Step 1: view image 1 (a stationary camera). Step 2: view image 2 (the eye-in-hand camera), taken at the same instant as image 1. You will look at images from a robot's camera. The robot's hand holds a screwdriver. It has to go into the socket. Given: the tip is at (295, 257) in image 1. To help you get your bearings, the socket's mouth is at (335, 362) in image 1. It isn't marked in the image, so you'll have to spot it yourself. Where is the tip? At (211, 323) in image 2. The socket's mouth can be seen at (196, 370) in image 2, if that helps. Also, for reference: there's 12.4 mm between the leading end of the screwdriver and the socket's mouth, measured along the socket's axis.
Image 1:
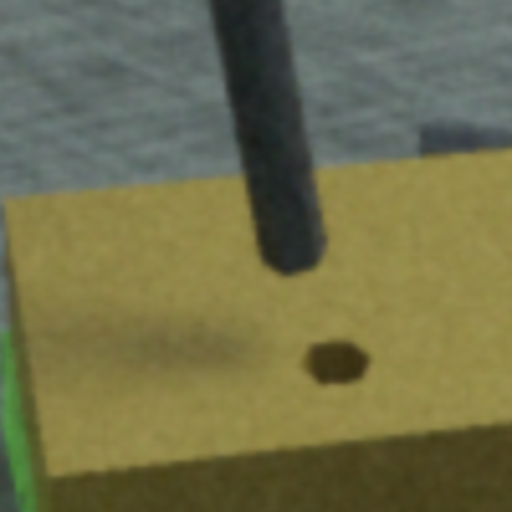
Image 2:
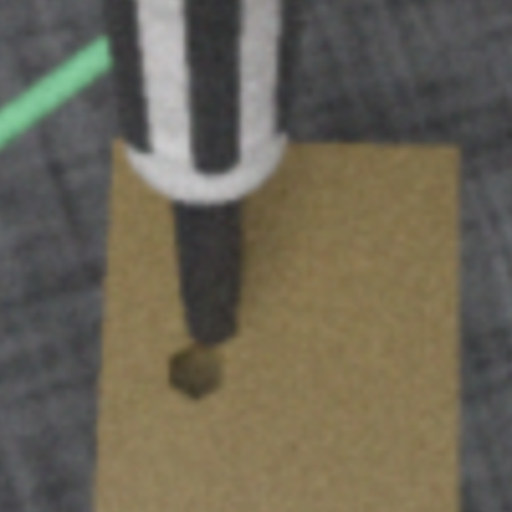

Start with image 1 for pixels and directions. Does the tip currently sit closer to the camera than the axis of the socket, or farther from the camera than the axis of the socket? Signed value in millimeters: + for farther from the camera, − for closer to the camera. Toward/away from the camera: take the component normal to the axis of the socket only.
1.2
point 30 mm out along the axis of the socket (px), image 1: (341, 122)
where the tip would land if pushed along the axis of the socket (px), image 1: (293, 354)
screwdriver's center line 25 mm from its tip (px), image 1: (256, 56)
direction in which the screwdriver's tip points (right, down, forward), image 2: [0.02, 0.54, 0.84]
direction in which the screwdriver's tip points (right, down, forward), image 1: [0.08, 0.80, 0.60]
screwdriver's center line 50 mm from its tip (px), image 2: (205, 136)
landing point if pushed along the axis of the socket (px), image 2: (213, 340)
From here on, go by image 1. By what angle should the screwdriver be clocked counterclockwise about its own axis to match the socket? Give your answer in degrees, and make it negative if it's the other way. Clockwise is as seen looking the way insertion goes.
-3
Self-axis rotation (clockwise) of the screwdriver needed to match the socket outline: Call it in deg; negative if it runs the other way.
3
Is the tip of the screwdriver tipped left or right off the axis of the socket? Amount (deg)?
right, 9 deg
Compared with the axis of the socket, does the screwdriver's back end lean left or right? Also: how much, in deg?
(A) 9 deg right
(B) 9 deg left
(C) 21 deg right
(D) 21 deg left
B
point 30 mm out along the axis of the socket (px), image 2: (188, 331)
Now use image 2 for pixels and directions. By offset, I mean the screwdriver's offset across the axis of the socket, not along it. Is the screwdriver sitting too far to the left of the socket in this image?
No
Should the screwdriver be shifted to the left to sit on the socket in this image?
Yes
